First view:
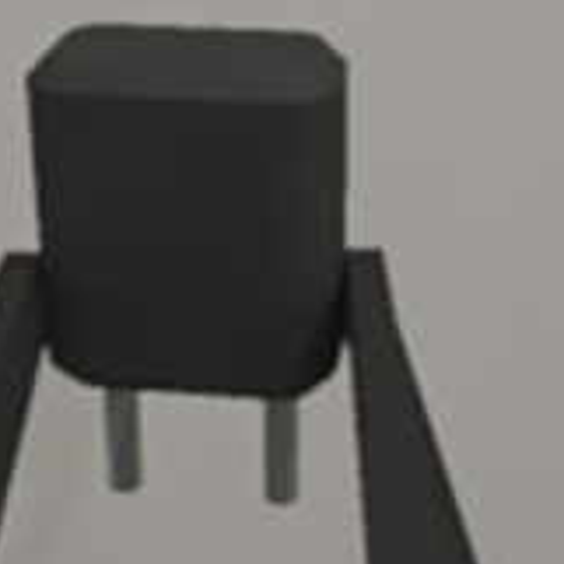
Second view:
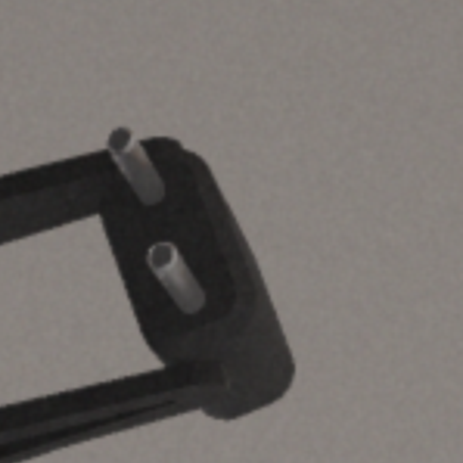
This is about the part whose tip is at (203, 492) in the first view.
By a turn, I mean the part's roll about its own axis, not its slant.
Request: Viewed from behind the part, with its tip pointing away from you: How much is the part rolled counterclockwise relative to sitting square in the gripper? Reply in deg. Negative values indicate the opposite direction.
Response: -9
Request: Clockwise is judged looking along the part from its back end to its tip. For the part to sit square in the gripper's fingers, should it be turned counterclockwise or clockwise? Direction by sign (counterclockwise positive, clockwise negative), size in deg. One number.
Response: 9
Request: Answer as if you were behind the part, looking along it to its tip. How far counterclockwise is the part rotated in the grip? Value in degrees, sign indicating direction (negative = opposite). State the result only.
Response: -9
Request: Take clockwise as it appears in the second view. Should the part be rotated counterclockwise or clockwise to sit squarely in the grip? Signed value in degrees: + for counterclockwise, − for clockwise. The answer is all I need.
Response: -9
